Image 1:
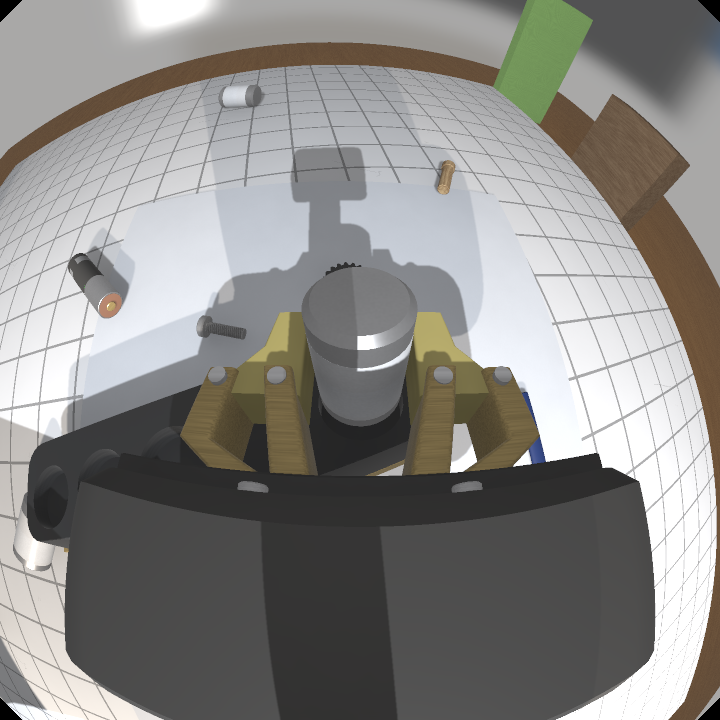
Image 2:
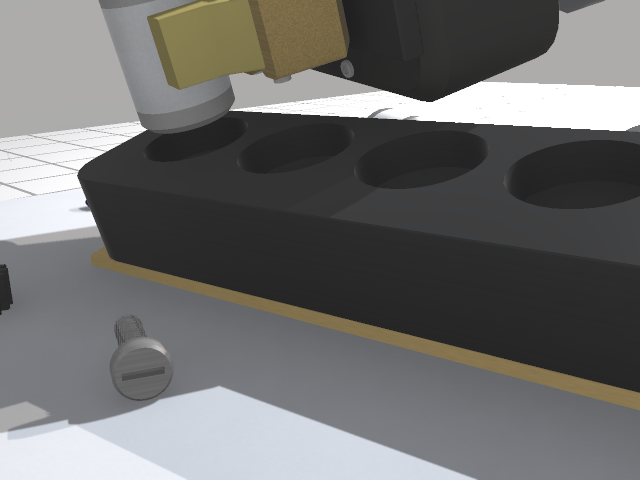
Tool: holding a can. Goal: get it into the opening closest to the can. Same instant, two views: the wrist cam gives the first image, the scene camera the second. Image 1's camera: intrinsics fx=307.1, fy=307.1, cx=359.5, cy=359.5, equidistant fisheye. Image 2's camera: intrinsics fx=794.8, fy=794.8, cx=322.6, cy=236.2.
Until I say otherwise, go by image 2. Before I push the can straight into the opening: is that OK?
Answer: Yes. It's lined up and straight, so slide it straight in.
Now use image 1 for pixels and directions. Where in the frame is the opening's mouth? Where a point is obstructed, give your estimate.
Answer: (360, 400)
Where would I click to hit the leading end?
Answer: (360, 392)
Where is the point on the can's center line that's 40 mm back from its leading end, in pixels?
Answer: (359, 308)
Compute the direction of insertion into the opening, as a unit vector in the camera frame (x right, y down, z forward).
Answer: [0.00, 0.58, 0.82]
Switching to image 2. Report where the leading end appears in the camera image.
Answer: (190, 116)
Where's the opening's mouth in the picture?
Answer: (195, 138)
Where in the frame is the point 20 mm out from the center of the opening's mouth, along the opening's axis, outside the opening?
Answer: (174, 71)
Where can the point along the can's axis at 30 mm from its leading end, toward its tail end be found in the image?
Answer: (157, 11)
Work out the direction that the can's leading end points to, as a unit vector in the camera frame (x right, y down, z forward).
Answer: [0.21, 0.86, 0.46]
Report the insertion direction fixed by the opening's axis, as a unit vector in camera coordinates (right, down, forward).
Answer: [0.22, 0.86, 0.46]
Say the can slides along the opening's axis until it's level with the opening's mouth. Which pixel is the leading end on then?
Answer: (196, 138)
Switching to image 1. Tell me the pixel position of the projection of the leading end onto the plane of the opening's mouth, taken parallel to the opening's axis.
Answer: (360, 400)
